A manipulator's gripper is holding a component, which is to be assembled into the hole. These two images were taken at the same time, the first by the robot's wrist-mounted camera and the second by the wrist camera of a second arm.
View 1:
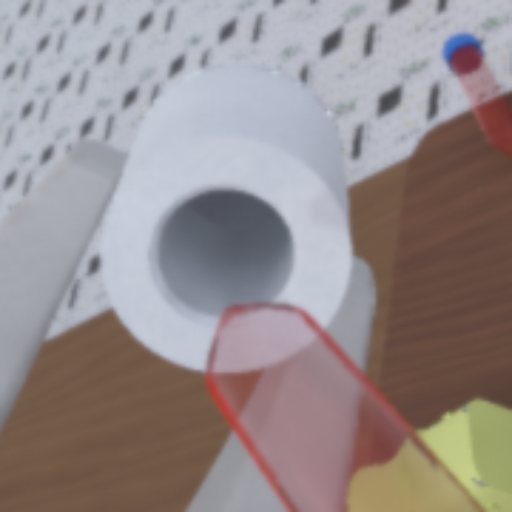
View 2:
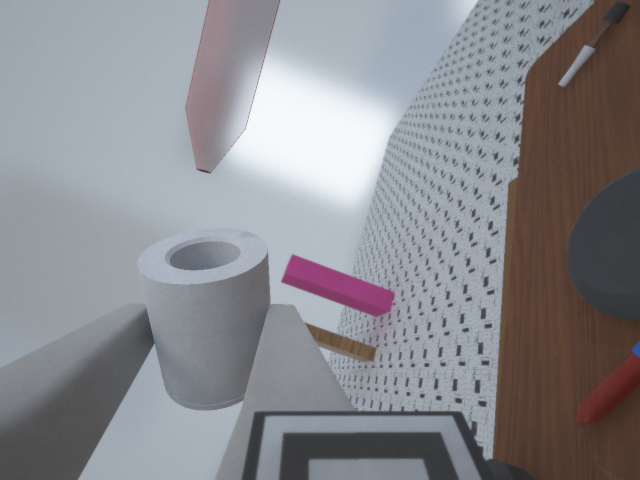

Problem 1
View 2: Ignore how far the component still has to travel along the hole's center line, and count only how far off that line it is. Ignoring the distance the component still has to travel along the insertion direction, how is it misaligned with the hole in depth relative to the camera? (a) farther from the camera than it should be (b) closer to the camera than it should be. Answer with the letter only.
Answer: a

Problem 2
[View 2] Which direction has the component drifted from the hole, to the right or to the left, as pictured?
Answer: It has drifted to the right.

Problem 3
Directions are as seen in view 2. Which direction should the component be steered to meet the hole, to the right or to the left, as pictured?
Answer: It should be steered to the left.

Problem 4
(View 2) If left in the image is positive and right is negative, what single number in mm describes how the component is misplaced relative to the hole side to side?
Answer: -1 mm

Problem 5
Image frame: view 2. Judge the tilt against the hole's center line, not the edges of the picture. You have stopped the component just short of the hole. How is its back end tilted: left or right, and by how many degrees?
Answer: Right, 20°

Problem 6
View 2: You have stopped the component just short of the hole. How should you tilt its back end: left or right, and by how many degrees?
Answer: Left, 20°

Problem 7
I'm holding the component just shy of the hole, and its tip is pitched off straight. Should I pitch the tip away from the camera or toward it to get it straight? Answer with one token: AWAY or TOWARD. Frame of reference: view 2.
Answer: AWAY
